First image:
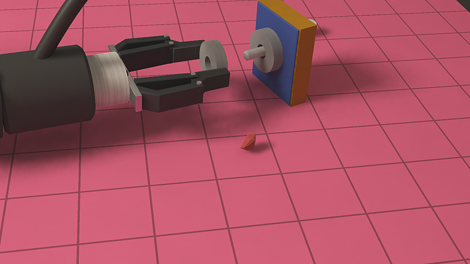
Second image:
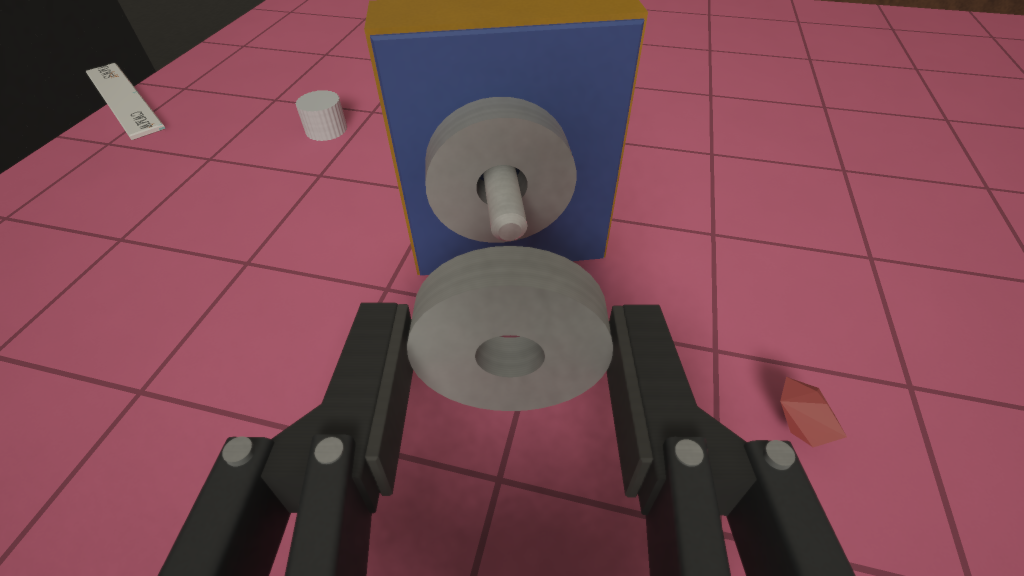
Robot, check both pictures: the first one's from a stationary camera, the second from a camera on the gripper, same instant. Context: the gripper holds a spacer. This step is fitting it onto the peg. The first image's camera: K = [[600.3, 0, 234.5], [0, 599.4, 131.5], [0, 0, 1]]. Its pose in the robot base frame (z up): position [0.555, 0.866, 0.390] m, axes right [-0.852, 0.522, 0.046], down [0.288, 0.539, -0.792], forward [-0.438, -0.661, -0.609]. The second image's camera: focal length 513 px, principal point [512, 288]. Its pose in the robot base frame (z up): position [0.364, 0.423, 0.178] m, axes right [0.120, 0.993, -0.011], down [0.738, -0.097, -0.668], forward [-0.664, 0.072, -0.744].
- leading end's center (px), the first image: [218, 62]
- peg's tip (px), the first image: [244, 56]
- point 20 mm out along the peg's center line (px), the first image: [227, 60]
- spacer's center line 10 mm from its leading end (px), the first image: [209, 63]
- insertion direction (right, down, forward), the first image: [0.85, -0.29, 0.44]
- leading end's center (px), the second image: [510, 317]
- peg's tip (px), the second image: [510, 232]
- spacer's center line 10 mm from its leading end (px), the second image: [510, 351]
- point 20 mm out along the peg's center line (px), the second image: [519, 286]
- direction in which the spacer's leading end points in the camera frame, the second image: [0.00, -0.72, 0.70]
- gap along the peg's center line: 28.1 mm
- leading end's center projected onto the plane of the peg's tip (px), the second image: [498, 236]
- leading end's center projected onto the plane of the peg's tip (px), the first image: [242, 55]
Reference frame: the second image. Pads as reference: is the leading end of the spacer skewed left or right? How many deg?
0.0°
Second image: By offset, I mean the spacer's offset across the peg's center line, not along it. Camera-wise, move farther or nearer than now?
Nearer
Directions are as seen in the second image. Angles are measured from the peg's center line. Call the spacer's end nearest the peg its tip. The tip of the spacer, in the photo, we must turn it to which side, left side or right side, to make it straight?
left
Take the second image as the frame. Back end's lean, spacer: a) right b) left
b
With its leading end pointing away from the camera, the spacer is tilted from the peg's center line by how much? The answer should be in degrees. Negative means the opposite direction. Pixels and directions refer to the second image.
3.1
